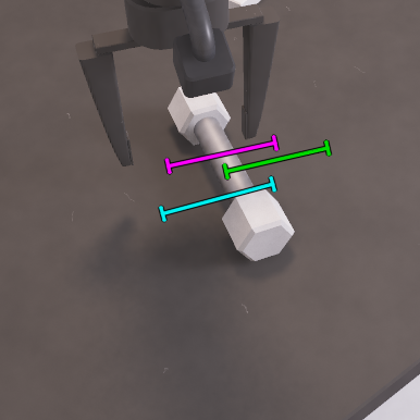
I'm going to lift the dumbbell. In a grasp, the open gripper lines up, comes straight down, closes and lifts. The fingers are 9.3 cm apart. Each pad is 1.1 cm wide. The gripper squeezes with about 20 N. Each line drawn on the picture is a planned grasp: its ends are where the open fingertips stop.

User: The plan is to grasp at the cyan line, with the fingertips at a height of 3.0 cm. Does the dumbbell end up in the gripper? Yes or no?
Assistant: No
